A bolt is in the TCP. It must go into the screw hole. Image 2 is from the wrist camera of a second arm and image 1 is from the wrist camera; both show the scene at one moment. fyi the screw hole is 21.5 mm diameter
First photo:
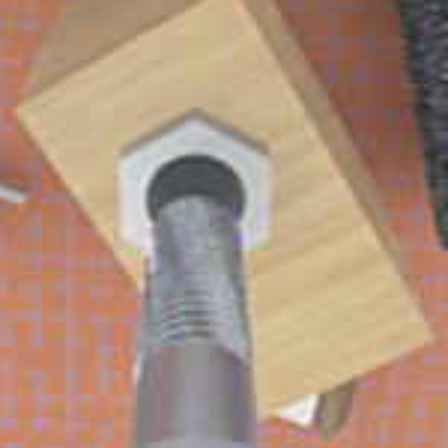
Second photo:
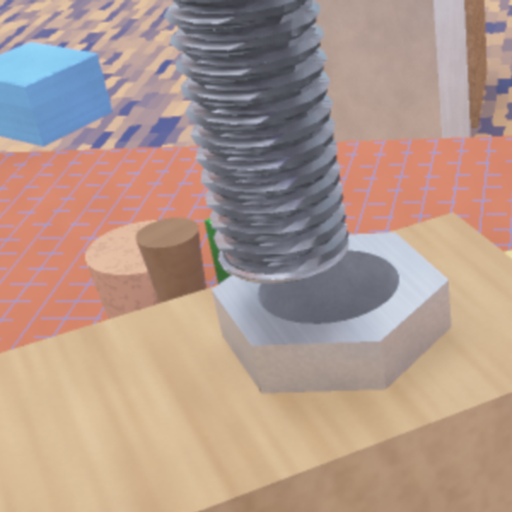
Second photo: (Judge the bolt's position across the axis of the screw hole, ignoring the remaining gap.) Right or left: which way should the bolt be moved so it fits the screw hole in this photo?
right

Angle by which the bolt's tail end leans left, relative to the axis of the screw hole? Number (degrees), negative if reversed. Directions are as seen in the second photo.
0

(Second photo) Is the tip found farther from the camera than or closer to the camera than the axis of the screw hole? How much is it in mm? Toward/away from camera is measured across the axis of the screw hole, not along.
1.2 mm farther

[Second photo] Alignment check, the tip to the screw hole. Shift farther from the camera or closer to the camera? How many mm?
1.2 mm closer
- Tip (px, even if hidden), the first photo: [195, 237]
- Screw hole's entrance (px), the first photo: [195, 200]
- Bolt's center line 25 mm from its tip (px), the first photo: [195, 300]
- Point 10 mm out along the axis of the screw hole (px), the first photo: [195, 222]
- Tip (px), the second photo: [285, 252]
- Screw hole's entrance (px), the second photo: [328, 284]
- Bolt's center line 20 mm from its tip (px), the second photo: [262, 123]
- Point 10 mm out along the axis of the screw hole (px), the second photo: [320, 225]
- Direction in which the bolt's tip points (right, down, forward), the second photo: [0.08, 0.79, 0.61]
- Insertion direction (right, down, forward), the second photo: [0.08, 0.79, 0.61]
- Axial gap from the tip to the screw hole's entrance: 5.8 mm
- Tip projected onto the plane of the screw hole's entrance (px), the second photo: [291, 286]
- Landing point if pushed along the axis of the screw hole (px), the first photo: [195, 225]

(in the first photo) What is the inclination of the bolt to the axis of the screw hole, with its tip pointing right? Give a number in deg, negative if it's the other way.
0
